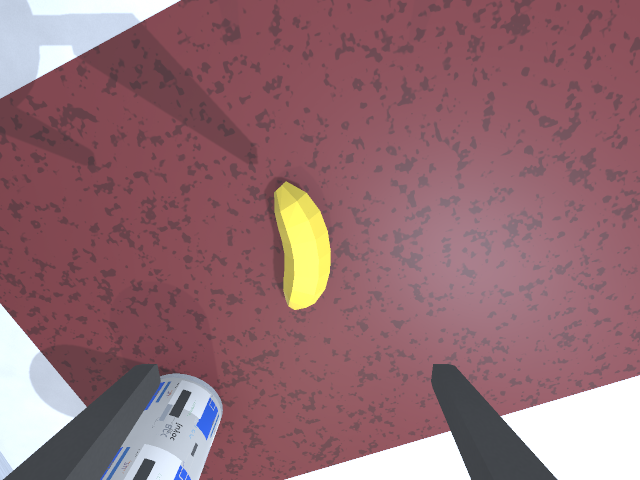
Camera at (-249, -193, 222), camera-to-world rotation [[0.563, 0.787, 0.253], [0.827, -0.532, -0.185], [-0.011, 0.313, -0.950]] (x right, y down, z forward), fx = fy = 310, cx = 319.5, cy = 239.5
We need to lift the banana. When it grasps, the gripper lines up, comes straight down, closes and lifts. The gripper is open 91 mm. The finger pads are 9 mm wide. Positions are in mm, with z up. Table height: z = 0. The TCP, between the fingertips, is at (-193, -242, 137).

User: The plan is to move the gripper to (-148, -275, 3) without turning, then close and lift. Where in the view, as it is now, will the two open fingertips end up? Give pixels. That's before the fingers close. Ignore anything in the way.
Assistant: (251, 308) and (365, 308)

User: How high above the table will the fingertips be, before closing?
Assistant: 3 mm

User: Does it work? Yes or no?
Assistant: No
